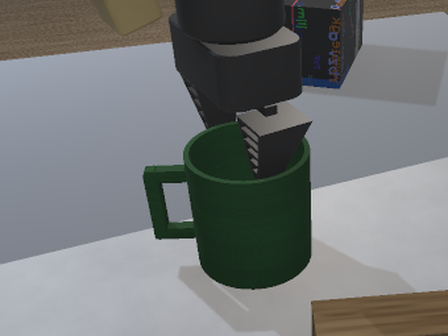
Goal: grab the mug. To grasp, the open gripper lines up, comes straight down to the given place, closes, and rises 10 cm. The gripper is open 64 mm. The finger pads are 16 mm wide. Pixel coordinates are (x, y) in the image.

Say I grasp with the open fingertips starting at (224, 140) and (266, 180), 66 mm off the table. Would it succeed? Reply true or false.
true
